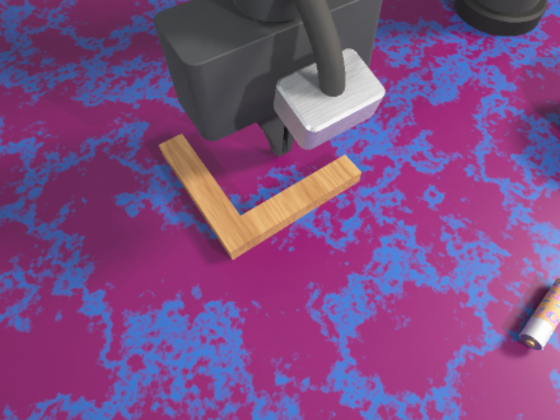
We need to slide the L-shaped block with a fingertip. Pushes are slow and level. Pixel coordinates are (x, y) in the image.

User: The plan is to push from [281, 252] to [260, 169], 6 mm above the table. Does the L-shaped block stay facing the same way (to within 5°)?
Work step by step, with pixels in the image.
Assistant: In the image, it goes mostly up.
The center of mass is at [250, 194].
The push's line passes right of the center of mass.
Pushing up, right of the center of mass, turns it counterclockwise.
Answer: No.
